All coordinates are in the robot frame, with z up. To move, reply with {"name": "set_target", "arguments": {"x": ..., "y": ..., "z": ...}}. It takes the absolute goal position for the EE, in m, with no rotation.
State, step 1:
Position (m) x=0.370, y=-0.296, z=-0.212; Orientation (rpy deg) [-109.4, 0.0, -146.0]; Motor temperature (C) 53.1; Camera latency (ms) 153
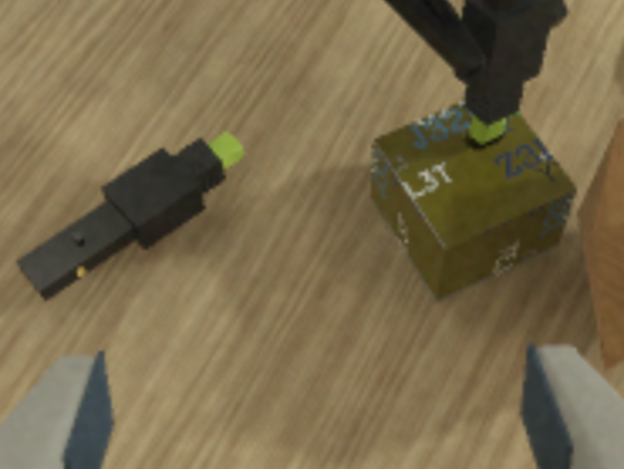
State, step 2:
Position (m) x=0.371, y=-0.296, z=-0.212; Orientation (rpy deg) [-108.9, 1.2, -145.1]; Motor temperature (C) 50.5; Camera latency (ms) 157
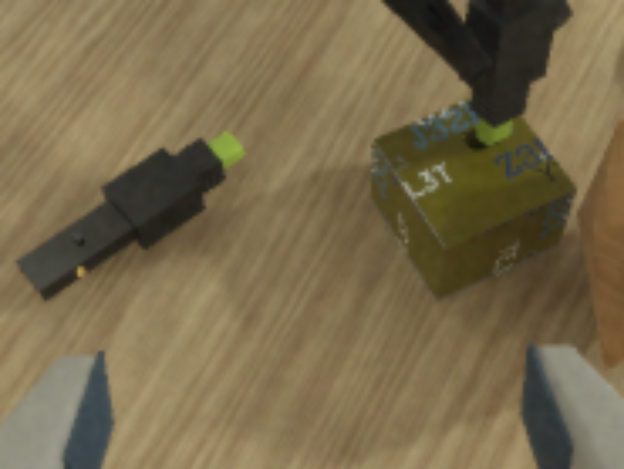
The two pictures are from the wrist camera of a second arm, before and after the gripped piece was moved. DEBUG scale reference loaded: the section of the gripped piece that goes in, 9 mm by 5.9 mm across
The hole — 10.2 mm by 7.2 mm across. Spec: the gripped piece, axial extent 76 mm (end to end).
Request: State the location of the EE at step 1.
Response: x=0.370, y=-0.296, z=-0.212
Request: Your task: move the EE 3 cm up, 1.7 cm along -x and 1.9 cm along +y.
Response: {"name": "set_target", "arguments": {"x": 0.354, "y": -0.277, "z": -0.182}}
